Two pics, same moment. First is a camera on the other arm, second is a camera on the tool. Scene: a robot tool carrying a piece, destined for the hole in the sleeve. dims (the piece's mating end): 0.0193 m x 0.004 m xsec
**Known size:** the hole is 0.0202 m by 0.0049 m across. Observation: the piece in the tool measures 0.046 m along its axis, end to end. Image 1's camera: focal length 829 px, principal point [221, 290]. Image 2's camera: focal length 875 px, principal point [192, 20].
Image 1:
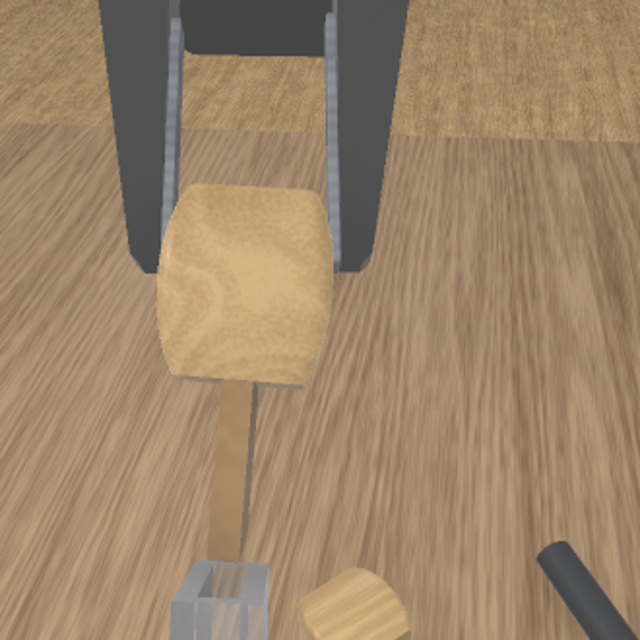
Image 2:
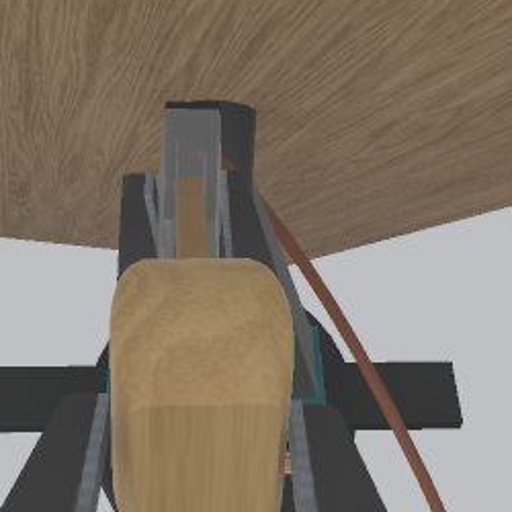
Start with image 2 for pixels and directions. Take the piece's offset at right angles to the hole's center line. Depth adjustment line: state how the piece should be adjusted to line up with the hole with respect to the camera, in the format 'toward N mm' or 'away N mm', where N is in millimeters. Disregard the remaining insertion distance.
away 5.8 mm
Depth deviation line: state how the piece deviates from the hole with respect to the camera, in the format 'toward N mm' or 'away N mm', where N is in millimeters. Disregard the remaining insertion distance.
toward 5.8 mm
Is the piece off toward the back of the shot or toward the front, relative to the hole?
Toward the front
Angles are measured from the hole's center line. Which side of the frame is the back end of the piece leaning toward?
Right
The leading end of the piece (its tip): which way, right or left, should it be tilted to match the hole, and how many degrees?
Right, 3°
